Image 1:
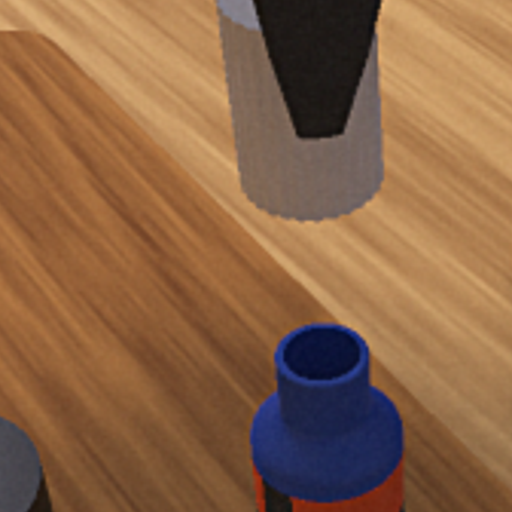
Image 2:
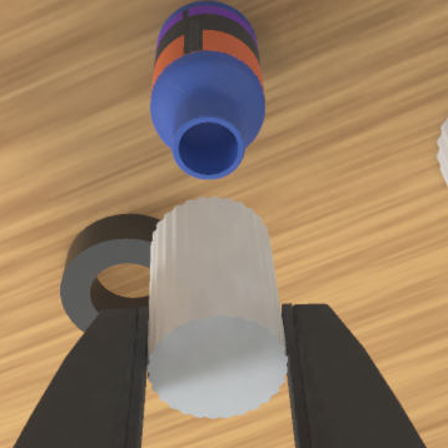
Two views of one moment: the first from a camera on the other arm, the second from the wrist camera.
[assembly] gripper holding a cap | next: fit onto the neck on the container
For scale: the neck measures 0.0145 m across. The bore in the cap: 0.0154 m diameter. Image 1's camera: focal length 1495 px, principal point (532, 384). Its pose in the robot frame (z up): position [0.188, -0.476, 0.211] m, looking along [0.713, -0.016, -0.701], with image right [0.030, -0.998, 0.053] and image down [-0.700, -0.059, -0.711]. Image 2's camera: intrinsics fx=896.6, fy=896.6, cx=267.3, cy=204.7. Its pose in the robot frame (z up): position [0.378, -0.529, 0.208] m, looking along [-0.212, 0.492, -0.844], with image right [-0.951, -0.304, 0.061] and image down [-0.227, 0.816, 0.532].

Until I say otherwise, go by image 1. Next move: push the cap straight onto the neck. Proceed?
Yes. It's lined up and straight, so guide it straight on.
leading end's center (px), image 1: (312, 175)
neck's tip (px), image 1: (322, 353)
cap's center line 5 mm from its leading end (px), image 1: (309, 146)
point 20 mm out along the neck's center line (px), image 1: (315, 252)
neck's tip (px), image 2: (208, 149)
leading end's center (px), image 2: (210, 246)
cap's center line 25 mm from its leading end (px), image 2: (217, 349)
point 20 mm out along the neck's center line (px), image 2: (209, 202)
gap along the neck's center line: 33.9 mm
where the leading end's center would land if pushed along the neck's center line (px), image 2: (209, 148)
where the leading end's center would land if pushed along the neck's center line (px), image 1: (323, 354)
